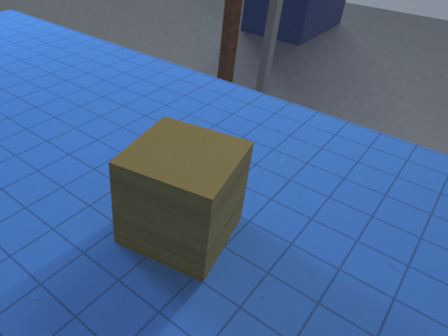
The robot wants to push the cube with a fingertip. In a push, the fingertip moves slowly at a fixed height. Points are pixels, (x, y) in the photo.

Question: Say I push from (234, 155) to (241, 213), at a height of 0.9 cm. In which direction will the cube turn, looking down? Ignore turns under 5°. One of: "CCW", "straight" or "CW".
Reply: CW
